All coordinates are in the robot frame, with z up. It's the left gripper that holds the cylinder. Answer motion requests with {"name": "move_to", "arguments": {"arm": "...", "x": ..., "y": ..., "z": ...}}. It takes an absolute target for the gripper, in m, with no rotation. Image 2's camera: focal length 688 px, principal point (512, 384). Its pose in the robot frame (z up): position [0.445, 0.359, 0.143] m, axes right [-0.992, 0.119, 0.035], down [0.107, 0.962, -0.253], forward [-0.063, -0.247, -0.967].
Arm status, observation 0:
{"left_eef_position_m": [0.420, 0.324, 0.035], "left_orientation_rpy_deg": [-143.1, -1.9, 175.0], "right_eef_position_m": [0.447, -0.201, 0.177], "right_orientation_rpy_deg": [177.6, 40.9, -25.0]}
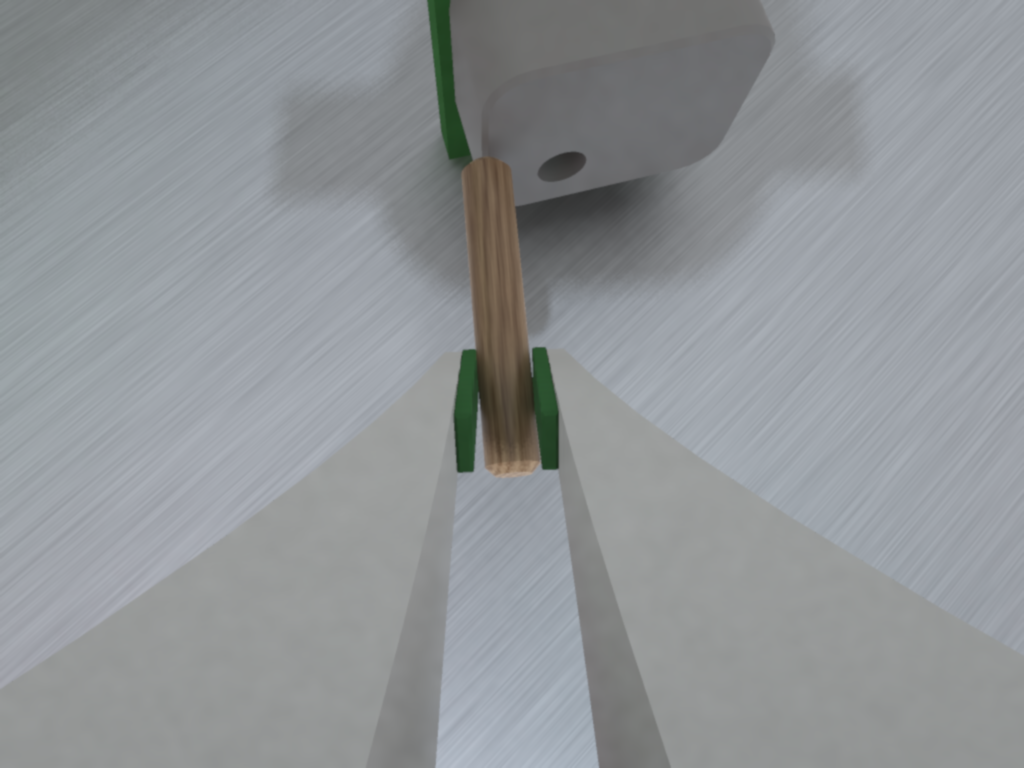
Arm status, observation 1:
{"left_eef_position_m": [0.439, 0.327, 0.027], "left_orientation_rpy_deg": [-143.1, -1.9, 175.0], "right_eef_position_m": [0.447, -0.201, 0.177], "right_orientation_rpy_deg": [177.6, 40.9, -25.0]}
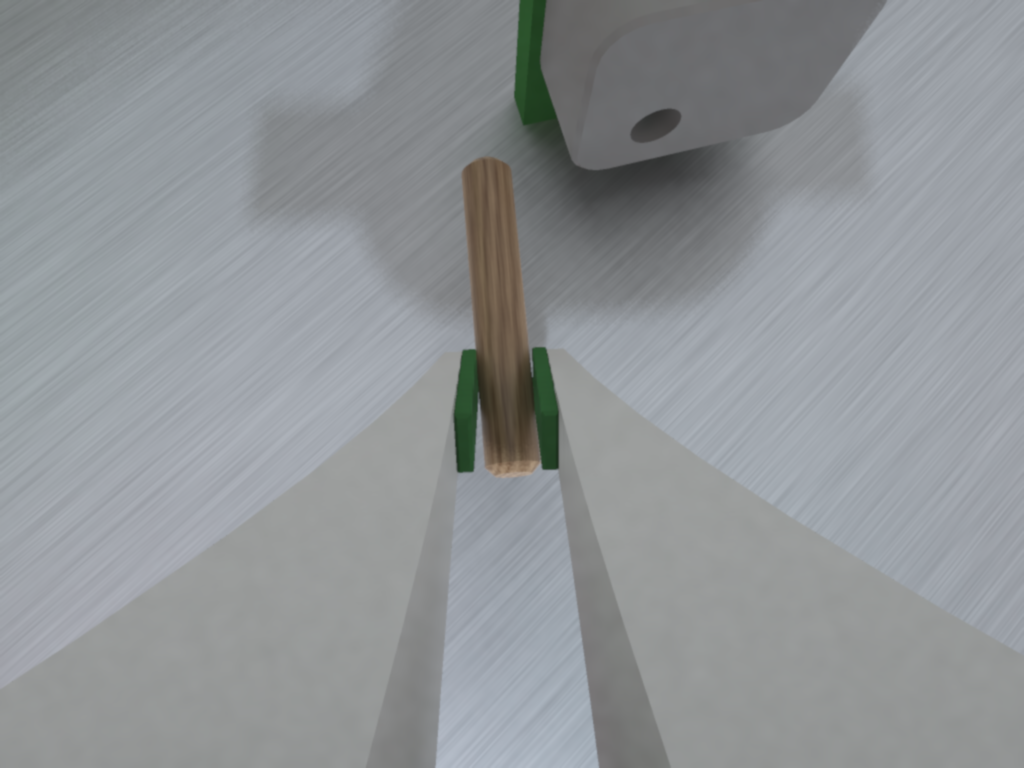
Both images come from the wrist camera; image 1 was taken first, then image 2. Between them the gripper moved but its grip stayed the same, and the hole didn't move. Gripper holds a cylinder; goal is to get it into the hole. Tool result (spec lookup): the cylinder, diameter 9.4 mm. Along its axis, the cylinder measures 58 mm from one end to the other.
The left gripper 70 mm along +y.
{"name": "move_to", "arguments": {"arm": "left", "x": 0.439, "y": 0.397, "z": 0.027}}
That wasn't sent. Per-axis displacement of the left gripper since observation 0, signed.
[0.019, 0.003, -0.008]
